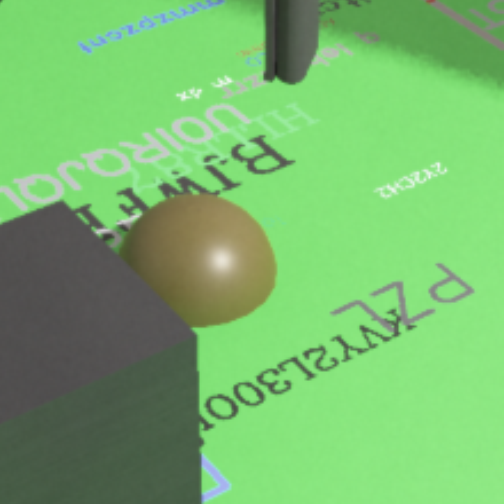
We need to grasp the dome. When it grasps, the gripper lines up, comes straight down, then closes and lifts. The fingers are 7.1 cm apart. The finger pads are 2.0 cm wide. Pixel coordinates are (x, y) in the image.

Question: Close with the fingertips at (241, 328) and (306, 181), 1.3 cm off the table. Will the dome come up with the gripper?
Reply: No.
